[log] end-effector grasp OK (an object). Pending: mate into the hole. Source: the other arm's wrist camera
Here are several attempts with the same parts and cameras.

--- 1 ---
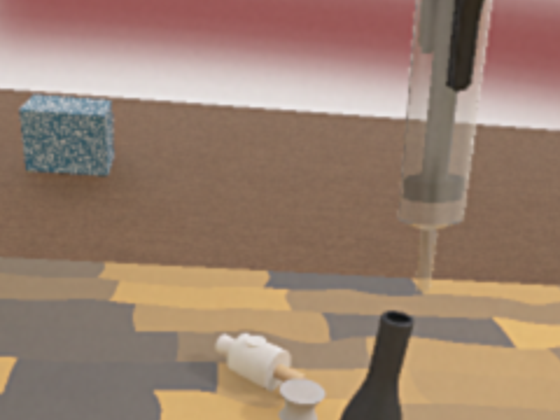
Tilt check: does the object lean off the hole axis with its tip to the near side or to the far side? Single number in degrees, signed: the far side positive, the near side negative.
-5
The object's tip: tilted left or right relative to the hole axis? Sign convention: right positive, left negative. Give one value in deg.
9
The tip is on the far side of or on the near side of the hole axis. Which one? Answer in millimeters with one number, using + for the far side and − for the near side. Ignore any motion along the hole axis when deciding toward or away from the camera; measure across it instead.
7.8

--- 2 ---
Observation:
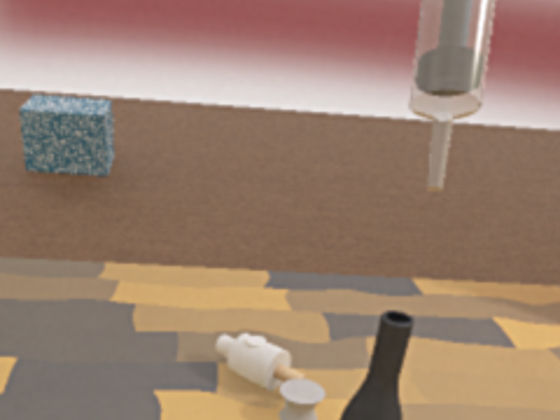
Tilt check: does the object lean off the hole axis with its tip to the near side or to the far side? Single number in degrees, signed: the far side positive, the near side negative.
-32
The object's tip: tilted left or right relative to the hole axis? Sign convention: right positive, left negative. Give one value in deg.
7
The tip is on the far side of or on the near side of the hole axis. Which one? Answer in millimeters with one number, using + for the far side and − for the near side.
-3.3
